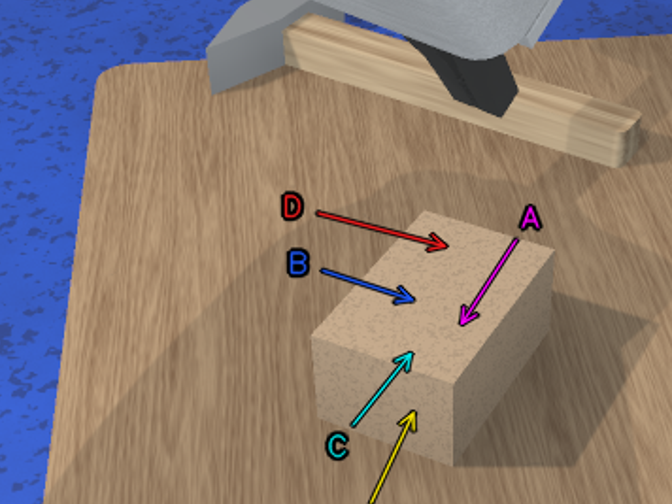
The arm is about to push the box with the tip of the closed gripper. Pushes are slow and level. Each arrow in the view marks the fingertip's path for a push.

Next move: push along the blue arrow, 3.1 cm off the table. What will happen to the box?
It slides along with almost no turn.
